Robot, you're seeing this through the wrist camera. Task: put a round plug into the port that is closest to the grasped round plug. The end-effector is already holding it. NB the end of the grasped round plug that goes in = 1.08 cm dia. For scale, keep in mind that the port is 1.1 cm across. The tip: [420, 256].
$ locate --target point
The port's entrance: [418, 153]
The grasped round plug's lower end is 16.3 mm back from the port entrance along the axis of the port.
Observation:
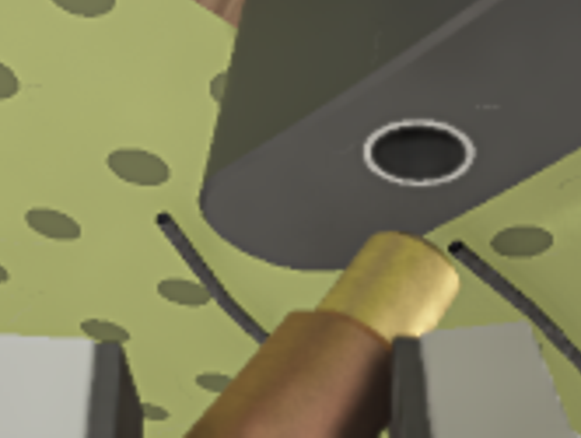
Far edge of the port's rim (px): [417, 181]
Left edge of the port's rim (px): [370, 152]
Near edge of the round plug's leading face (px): [421, 236]
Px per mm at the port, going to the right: 8.8
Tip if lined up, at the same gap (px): [411, 271]
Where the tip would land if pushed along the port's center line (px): [426, 136]
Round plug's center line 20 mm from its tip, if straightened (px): [408, 428]
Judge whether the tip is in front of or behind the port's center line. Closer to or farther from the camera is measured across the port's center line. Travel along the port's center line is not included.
In front
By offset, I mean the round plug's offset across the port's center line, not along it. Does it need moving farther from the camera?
Yes.
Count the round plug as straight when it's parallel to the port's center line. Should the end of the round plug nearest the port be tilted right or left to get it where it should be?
left
